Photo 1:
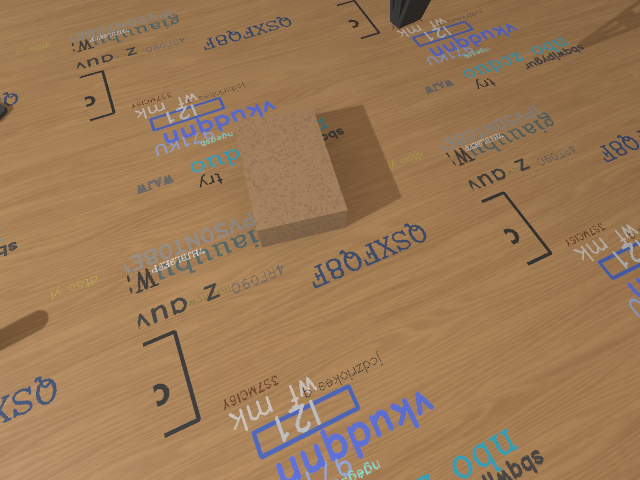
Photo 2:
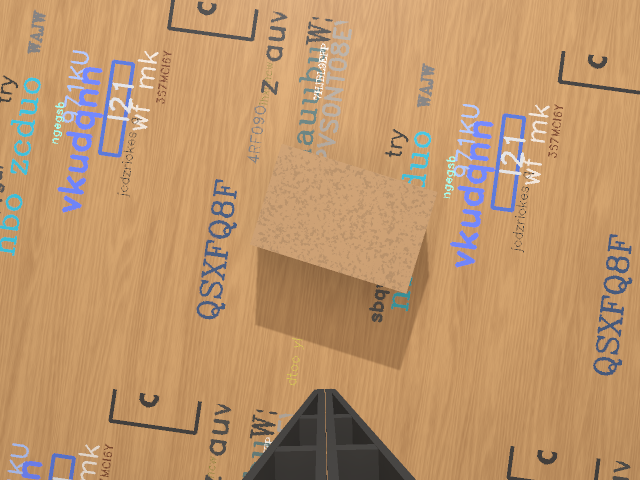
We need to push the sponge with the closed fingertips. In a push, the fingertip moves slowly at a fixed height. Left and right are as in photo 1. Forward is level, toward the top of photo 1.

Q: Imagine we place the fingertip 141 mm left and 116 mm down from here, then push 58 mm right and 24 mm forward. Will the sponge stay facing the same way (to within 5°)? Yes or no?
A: No
